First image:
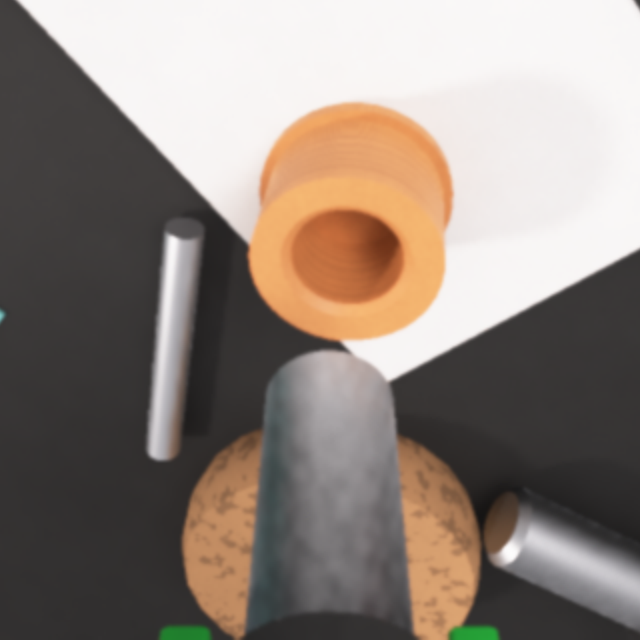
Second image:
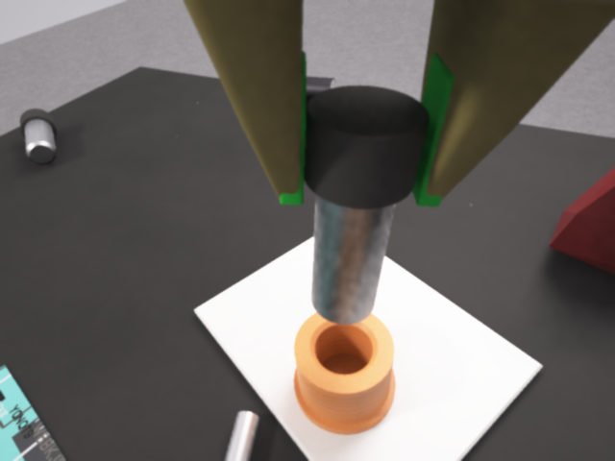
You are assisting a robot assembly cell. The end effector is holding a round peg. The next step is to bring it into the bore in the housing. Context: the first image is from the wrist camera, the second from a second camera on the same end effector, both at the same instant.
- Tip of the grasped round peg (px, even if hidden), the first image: (329, 391)
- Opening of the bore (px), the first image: (346, 263)
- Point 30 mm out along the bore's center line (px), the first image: (330, 383)
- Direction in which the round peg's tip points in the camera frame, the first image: [0.00, -0.45, 0.89]
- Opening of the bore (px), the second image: (343, 345)
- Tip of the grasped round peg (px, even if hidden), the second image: (342, 302)
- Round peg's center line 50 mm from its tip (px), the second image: (361, 151)
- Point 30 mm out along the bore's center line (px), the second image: (342, 288)
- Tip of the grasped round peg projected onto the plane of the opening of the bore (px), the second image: (343, 354)
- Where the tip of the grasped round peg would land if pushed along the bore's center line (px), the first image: (344, 280)

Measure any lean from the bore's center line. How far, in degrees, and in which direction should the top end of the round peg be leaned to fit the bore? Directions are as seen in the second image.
5° to the left

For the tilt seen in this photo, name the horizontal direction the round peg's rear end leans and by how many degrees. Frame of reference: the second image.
Right, 5°

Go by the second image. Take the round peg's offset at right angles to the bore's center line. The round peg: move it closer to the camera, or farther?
Farther

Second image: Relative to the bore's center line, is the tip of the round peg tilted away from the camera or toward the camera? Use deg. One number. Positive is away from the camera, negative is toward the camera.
-1

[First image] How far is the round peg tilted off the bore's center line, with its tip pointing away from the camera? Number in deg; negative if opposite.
2

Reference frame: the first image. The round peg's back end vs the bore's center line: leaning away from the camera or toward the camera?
Toward
